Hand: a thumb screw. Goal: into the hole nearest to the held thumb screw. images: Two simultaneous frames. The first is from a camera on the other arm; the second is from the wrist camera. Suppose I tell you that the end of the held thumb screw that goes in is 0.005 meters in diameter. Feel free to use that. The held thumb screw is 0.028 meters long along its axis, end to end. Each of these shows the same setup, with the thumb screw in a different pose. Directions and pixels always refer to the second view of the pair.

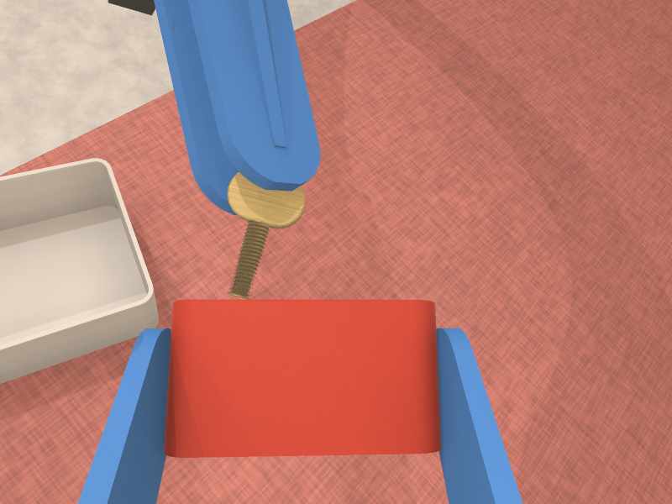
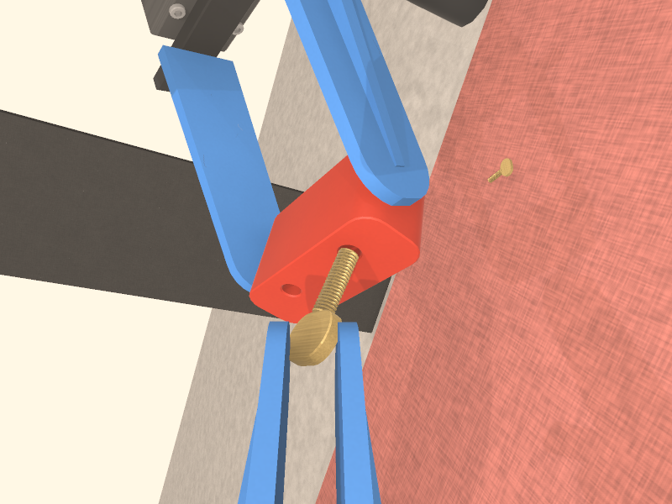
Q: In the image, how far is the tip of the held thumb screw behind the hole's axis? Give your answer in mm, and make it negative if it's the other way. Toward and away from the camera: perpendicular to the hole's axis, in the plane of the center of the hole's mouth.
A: -1.2
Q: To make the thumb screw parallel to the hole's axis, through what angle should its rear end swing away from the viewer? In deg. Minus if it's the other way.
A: -11

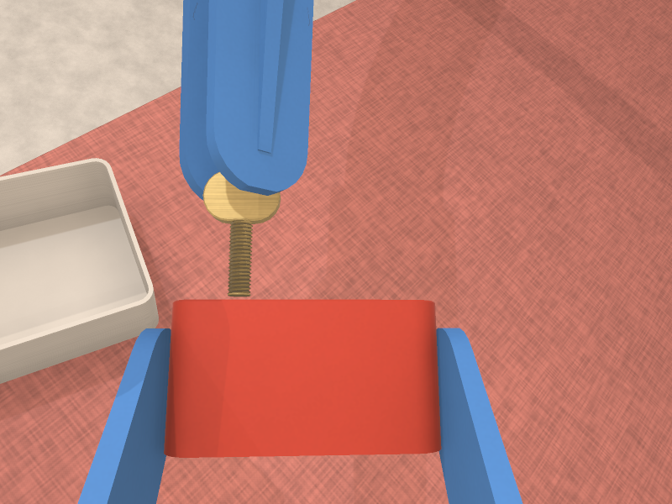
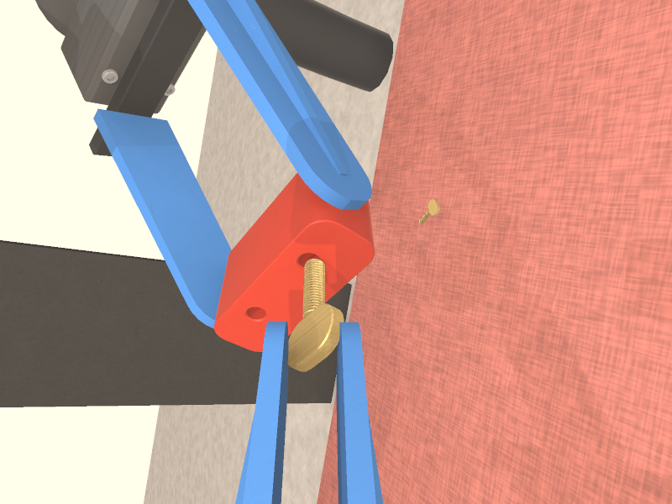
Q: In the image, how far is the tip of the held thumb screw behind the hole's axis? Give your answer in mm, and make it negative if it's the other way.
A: -0.3
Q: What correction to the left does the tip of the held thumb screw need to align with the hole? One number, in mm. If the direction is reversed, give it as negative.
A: 1.4
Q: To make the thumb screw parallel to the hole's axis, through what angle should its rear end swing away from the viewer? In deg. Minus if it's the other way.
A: 0

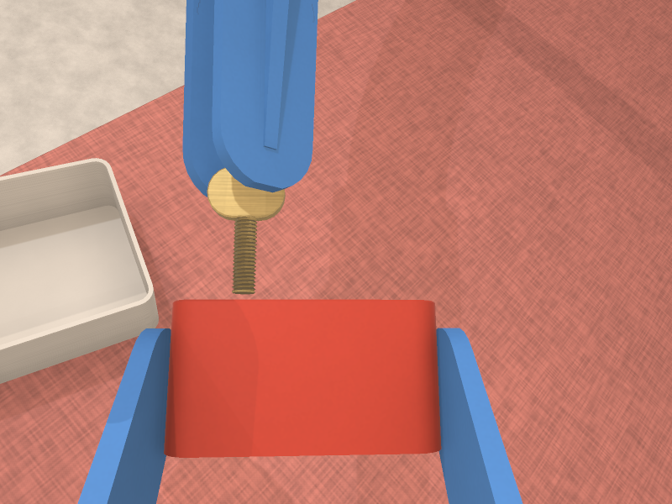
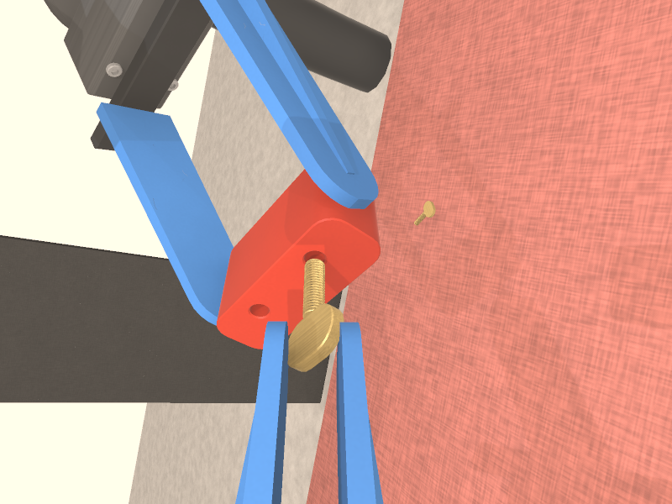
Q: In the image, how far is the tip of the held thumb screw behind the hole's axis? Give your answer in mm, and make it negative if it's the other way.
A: 0.0
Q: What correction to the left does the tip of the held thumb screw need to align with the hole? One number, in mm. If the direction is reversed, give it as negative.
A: 0.0
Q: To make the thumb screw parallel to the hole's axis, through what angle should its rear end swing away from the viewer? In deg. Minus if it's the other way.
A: 0
